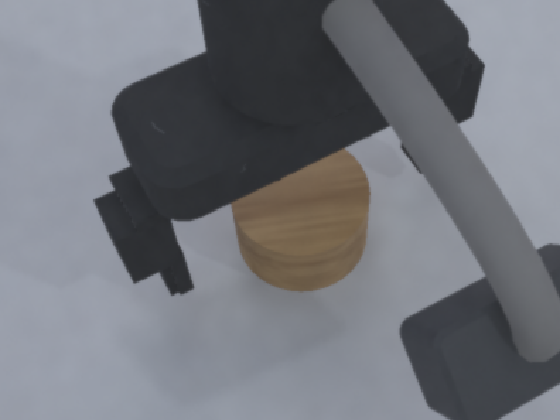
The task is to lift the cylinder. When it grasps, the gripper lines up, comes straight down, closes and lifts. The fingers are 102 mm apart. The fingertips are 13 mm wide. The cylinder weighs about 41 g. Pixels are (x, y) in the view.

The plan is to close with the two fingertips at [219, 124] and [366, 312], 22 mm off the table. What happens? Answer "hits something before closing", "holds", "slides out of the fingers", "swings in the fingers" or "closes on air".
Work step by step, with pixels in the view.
Way in: clear.
The fingers overlap it by 9 mm from their tips.
Width at the pads: 52 mm
Once gripped, the pads press on it head-on.
Weight: about 41 g
Center of mass: [301, 214], 6 mm horizontally from the middle of where it's gripped
The pads can hold that.
Answer: holds
